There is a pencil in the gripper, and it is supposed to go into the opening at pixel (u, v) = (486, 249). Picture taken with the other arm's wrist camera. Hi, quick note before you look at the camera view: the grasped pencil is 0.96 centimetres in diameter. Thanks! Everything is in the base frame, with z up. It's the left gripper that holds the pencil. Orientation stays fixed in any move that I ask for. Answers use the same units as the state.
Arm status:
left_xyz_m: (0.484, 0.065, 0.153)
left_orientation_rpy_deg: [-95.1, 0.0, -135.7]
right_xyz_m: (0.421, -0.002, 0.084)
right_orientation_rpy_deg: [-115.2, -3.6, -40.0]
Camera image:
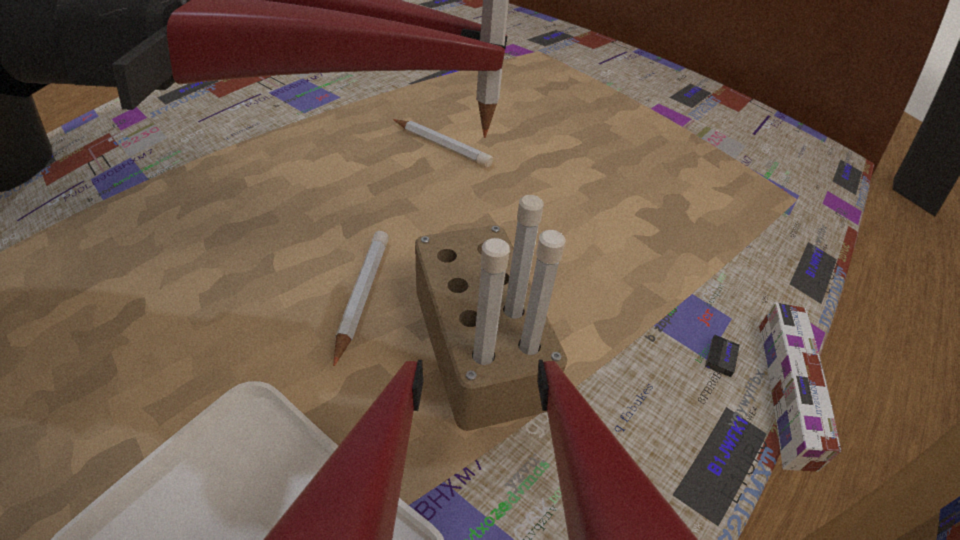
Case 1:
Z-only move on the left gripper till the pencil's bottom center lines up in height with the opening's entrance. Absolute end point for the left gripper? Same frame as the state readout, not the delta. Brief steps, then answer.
Now at (0.484, 0.065, 0.153)
Move by (0.000, 0.000, -0.075)
x: 0.484 + 0.000 = 0.484
y: 0.065 + 0.000 = 0.065
z: 0.153 - 0.075 = 0.078
So: (0.484, 0.065, 0.078)
